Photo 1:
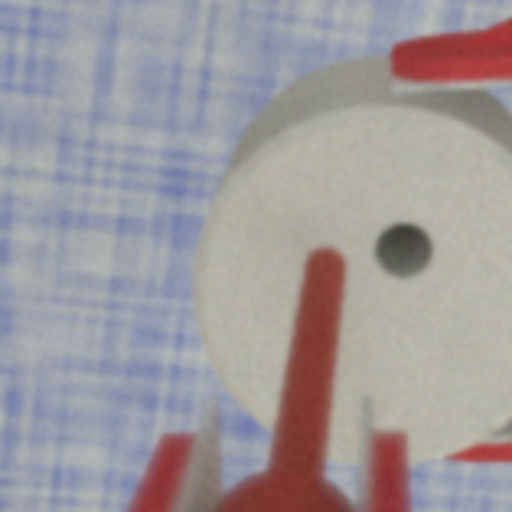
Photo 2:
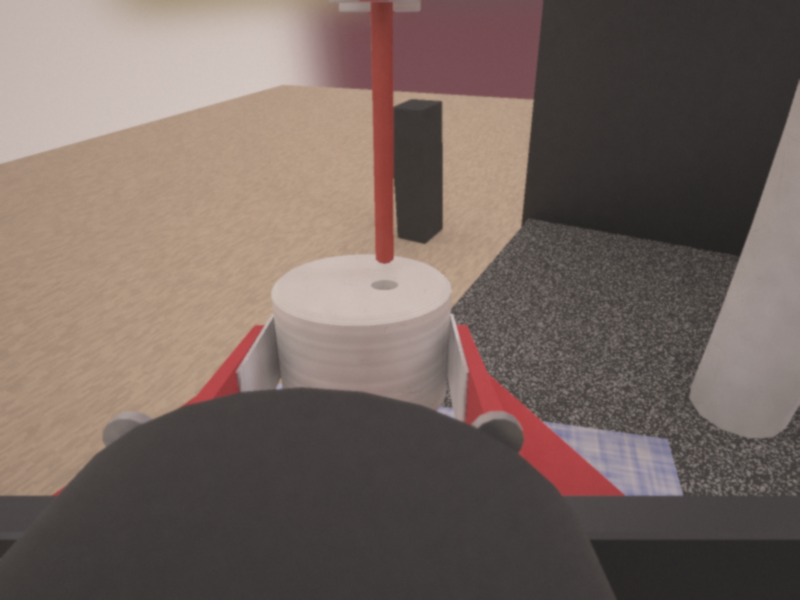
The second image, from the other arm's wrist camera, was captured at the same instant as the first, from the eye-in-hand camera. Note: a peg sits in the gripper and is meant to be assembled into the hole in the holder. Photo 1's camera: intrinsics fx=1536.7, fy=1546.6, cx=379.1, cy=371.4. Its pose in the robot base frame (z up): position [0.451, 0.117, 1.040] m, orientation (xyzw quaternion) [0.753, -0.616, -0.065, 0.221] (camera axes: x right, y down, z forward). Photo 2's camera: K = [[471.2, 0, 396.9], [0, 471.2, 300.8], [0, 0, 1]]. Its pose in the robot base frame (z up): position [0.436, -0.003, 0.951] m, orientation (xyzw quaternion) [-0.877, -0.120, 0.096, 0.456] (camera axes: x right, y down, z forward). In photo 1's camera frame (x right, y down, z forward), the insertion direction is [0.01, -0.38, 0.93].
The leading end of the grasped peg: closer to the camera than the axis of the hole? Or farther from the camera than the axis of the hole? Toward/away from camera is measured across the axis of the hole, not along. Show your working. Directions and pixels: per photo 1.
Photo 1: tip at (326,264), hole at (404,250)
Photo 2: tip at (384,261), hole at (384,285)
Let g be the gap along the axis, d the offset away from photo 1's camera, and s the offset to the right in photo 1
s ≈ -7.8 mm
In photo 1 it looks 1.4 mm out along the axis: 0.3 g + 0.95 d + 0.08 s = 1.4
In photo 2 it looks 5.3 mm out along the axis: 0.93 g + 0.06 d - 0.37 s = 5.3
Solving: g = 2.5 mm, d = 1.3 mm
Answer: farther
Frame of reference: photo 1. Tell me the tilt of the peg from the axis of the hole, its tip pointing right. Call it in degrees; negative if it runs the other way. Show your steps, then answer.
Tip at (326,264)
50 mm back along its center line: (293,490)
If it were straight, that would be at (293,490)
The difference has a component of 0.0 px left
At about 14.32 px/mm, that's 0.0 / 14.32 = 0.0 mm
Its tail end leans asin(0.0 / 50) = 0° that way
Answer: 0
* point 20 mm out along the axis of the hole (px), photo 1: (404,319)
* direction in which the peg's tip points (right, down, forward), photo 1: [0.01, -0.38, 0.93]
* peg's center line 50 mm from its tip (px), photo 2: (381,5)
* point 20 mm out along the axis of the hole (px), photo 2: (383,191)
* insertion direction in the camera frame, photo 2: [0.00, 0.91, 0.40]
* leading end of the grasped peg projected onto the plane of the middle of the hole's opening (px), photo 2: (384,272)
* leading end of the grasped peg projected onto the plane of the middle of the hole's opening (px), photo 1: (327,257)
